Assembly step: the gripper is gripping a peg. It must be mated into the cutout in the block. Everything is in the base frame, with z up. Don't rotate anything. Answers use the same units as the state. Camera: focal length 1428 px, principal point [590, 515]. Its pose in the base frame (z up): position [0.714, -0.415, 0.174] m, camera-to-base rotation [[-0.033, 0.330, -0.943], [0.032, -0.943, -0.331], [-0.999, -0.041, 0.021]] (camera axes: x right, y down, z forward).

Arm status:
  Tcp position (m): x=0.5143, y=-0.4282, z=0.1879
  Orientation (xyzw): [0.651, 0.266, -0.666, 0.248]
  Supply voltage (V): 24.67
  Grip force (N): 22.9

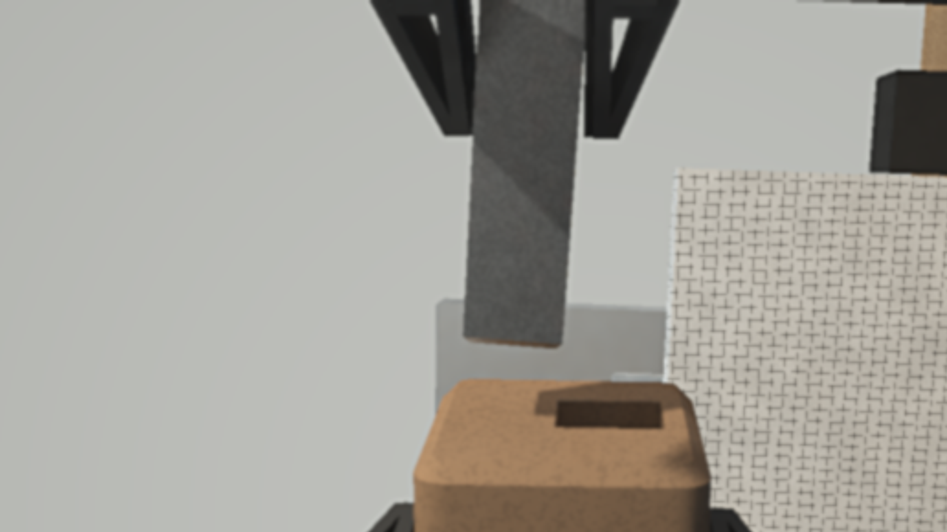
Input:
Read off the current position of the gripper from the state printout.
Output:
x=0.5143, y=-0.4282, z=0.1879
